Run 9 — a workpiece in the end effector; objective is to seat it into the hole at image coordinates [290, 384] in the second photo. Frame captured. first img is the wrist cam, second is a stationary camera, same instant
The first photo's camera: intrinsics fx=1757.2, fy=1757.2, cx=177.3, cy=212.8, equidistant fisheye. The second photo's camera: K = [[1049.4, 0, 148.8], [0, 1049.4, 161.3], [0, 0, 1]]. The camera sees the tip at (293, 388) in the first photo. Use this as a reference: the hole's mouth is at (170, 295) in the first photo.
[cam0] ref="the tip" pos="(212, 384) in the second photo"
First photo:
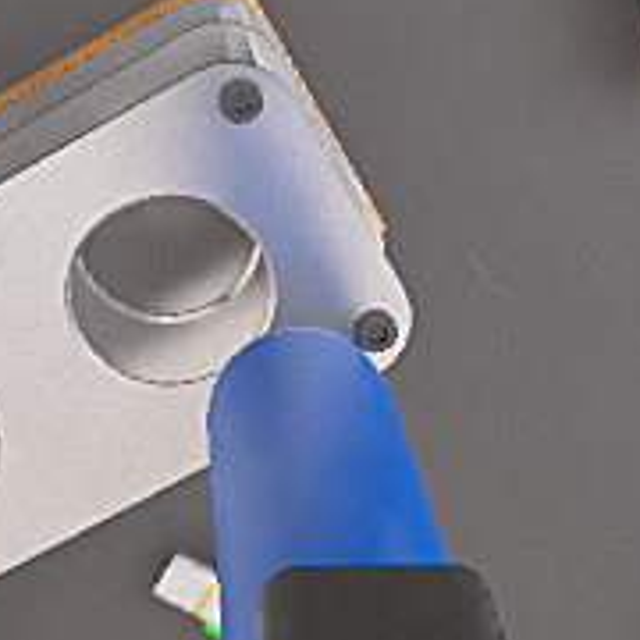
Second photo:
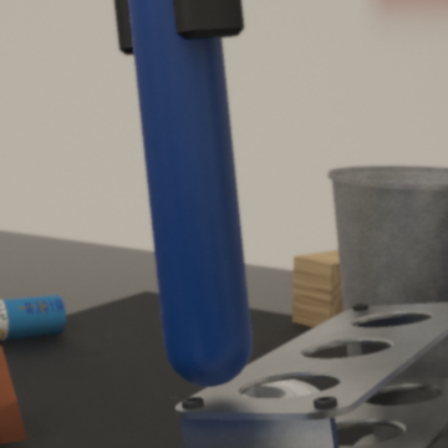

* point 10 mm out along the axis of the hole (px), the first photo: (171, 325)
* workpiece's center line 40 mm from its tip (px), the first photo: (321, 522)
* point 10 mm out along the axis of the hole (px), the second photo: (284, 344)
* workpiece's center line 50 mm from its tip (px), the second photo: (192, 187)
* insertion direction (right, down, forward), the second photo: [0.14, 0.99, 0.00]
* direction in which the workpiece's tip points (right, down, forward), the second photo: [0.10, 0.99, 0.05]
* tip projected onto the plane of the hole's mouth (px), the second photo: (213, 392)
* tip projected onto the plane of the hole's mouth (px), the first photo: (291, 381)
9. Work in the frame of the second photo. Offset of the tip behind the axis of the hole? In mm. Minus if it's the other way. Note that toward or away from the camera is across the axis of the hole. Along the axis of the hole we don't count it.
1.7
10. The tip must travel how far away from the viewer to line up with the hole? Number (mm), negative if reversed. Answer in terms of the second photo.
-1.7
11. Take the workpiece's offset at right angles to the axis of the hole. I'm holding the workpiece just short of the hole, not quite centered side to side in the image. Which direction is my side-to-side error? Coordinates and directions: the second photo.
Leftward.
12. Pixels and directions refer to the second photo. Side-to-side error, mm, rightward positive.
-19.2 mm
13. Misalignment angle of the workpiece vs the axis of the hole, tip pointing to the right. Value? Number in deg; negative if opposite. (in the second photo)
-2
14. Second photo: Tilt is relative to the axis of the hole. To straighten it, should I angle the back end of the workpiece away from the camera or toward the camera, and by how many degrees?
Away from the camera, 2 degrees
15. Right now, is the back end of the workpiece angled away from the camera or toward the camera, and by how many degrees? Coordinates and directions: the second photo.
Toward the camera, 2 degrees
